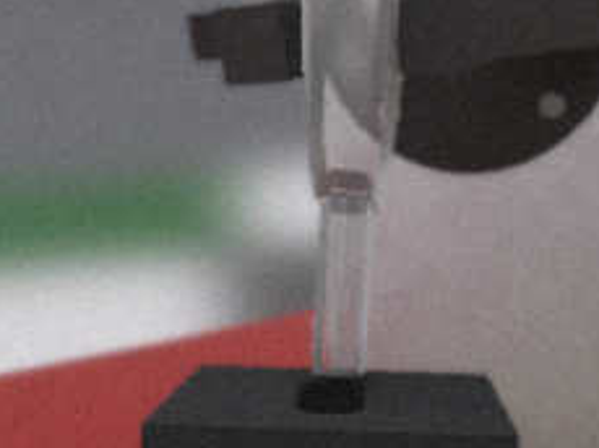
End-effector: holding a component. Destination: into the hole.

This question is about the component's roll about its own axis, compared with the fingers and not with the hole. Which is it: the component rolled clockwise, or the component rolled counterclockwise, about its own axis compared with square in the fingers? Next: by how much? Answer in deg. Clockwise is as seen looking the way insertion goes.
14° counterclockwise

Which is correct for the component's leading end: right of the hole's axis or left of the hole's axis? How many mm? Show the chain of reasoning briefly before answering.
Tip at (339, 373), hole at (331, 395)
Gap along the axis ≈ 1.4 mm
Pushed straight in, it lands at (338, 384)
Its miss has a component of 6.8 px right
Scale that way ≈ 8.06 px/mm
Offset = 6.8 / 8.06 = 0.8 mm
Answer: 0.8 mm right

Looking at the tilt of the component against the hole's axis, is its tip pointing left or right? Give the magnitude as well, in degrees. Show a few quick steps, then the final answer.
Tip at (339, 373)
30 mm back along its center line: (351, 138)
If it were straight, that would be at (345, 131)
The difference has a component of 7.1 px right
At about 8.08 px/mm, that's 7.1 / 8.08 = 0.9 mm
Its rear end leans asin(0.9 / 30) = 2° that way, so its tip points left
Answer: 2° left

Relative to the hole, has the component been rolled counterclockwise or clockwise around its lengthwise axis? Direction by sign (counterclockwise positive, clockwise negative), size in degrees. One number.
-4

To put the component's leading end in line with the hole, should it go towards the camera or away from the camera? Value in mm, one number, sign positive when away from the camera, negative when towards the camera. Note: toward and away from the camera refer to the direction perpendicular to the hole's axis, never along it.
-6.0

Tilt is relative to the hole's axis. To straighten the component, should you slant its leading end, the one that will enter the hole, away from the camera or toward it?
away
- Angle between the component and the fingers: 67°
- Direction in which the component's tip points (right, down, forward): [-0.05, 1.00, 0.01]
